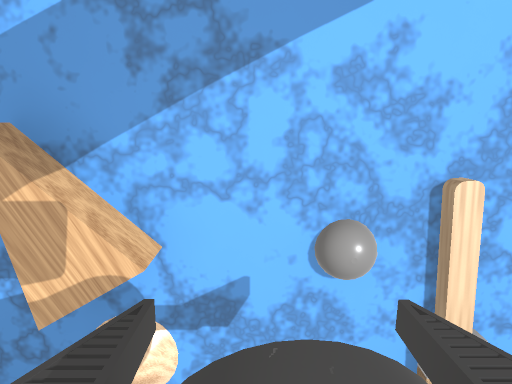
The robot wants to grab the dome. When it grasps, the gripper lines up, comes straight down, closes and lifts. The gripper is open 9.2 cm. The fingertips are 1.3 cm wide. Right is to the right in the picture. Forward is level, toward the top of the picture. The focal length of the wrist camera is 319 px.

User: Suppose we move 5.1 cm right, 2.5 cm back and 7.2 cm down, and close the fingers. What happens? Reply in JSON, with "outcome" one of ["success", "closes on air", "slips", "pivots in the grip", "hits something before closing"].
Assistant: {"outcome": "slips"}

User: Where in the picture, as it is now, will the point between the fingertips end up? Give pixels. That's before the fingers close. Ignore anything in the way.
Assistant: (349, 284)
